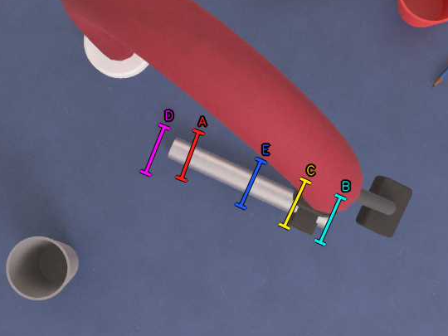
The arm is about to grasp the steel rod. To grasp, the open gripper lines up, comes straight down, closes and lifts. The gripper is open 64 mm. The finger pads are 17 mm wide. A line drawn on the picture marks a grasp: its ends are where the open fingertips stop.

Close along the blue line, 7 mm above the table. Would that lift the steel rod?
Yes
